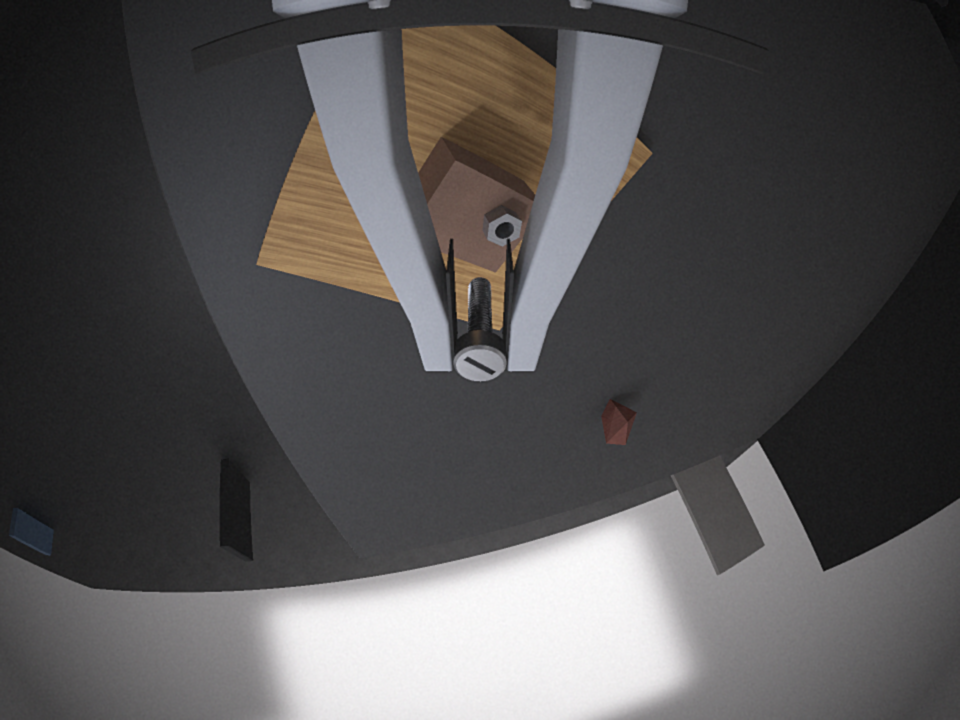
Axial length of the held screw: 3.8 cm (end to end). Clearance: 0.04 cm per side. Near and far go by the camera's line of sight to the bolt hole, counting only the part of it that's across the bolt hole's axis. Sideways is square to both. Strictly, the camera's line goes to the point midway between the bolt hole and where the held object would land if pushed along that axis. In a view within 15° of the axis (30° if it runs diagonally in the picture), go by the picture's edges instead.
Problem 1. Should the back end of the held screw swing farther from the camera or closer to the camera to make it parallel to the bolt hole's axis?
Farther

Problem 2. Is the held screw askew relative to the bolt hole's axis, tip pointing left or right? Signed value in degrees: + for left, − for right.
-13

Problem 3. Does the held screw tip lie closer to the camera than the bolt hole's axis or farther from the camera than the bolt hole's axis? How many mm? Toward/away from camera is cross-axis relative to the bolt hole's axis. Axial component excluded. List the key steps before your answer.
Tip at [479, 285], bolt hole at [504, 230]
Gap along the axis ≈ 36.8 mm
Pushed straight in, it lands at [456, 230]
Its miss has a component of 22.2 px closer to the camera
Scale that way ≈ 1.86 px/mm
Offset = 22.2 / 1.86 = 11.9 mm
So: Closer, 11.9 mm

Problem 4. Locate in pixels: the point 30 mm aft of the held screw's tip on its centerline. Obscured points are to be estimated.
[479, 345]

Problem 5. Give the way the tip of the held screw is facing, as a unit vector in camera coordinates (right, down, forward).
[0.00, -0.73, 0.68]

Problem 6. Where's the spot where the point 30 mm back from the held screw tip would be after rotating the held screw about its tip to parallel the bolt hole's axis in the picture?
[506, 348]
